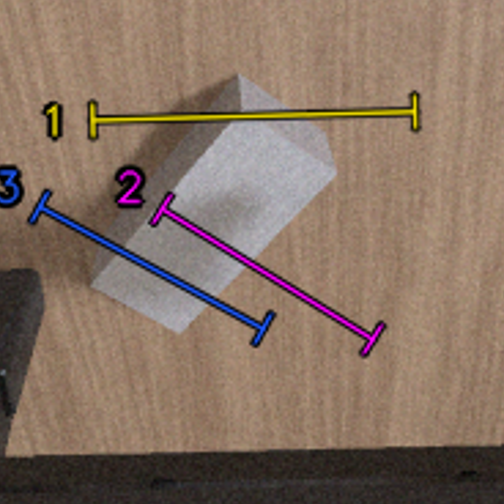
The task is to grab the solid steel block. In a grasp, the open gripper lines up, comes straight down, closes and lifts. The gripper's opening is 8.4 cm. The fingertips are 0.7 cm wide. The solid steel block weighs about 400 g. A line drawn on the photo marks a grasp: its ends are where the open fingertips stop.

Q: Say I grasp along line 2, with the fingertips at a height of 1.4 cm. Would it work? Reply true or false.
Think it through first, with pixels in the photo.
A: Open fingertips: (162, 209) and (372, 339)
Way in: a finger hits the solid steel block at (149, 233).
Answer: false
